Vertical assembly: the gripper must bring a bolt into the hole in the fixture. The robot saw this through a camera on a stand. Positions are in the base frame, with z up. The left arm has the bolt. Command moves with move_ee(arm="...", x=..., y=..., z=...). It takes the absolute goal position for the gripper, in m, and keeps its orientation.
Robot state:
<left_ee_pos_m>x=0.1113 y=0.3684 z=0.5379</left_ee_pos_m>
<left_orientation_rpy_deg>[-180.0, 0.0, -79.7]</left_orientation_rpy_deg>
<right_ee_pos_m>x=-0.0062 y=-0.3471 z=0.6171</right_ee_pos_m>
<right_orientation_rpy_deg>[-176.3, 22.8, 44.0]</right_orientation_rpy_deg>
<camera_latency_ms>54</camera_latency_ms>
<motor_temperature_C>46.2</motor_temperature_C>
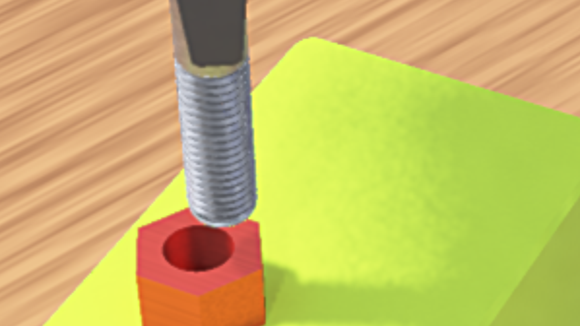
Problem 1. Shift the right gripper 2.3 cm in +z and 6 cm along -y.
move_ee(arm="right", x=-0.0062, y=-0.4071, z=0.6401)
